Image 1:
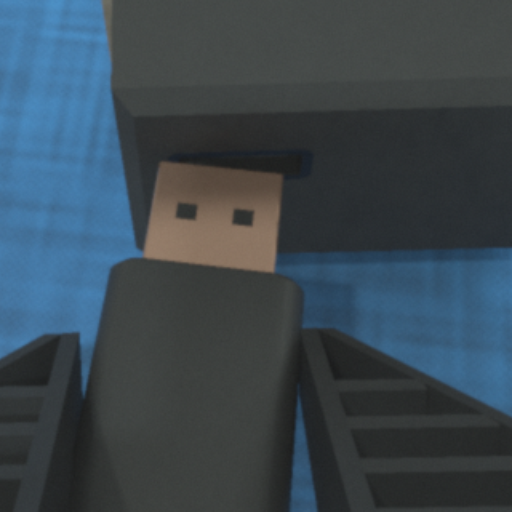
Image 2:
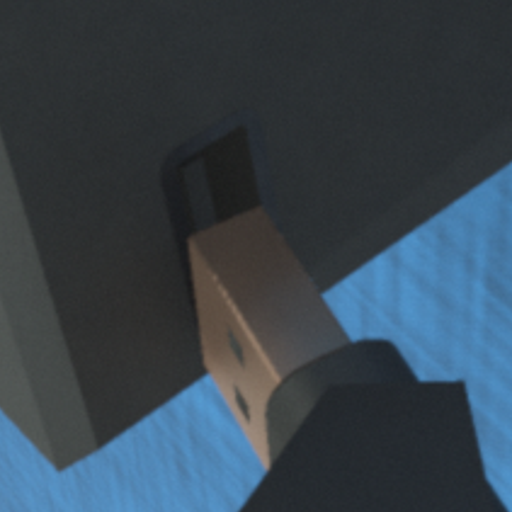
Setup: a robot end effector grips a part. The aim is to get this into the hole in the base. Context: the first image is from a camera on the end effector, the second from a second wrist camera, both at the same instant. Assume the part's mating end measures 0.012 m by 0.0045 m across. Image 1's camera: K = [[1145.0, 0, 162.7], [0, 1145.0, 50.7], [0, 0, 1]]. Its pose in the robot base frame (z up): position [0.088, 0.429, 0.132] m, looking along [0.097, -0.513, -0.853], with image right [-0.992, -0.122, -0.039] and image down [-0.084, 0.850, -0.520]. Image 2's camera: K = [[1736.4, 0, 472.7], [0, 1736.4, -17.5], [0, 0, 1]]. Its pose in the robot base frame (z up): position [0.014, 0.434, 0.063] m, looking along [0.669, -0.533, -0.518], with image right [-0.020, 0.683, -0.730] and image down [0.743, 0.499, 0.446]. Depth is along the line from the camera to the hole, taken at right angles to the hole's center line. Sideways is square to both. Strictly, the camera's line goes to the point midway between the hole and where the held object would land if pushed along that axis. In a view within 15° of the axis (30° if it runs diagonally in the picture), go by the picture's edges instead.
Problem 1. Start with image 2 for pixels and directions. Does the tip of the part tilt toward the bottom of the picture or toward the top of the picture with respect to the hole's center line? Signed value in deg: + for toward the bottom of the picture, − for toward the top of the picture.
-14

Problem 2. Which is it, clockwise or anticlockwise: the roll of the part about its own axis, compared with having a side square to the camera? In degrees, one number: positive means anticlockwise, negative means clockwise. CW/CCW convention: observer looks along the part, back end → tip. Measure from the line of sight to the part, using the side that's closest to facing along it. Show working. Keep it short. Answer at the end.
Across its tip, its midline runs from (194, 301) to (267, 269)
Square to the camera, that would run from (197, 307) to (265, 263)
So it's rolled about 15° clockwise
So: -15
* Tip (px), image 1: (220, 180)
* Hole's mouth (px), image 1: (240, 166)
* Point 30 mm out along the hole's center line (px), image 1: (256, 480)
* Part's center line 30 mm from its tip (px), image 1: (180, 479)
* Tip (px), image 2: (231, 285)
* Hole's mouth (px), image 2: (227, 223)
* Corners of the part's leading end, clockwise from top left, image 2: (185, 233), (261, 201), (272, 332), (203, 364)
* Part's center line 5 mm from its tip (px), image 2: (270, 349)
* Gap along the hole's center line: 2.3 mm
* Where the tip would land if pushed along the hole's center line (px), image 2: (207, 265)
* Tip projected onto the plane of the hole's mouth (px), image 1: (220, 158)

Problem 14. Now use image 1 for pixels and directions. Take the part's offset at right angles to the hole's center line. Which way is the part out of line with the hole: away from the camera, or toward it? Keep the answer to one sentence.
It is out of line toward the camera.

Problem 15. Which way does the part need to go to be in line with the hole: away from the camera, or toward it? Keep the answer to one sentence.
It needs to go away from the camera.

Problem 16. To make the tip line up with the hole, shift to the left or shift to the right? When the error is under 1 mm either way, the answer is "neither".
Right

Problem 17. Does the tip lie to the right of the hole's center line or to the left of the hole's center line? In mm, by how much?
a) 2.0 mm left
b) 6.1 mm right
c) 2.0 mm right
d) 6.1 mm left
a
